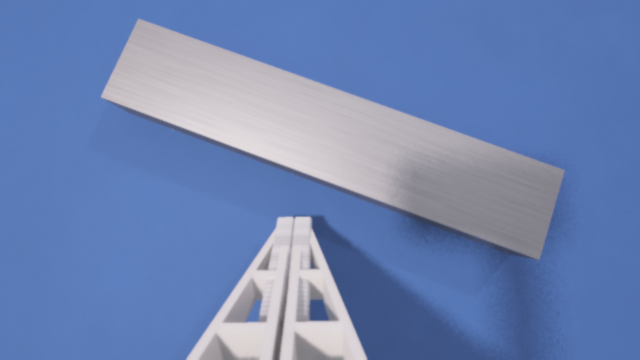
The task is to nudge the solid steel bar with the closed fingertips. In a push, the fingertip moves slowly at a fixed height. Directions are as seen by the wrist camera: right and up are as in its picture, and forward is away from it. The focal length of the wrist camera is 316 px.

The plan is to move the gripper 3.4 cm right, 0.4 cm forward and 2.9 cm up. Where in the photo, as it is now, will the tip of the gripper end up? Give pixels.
(383, 147)

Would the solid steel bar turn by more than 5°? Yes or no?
Yes
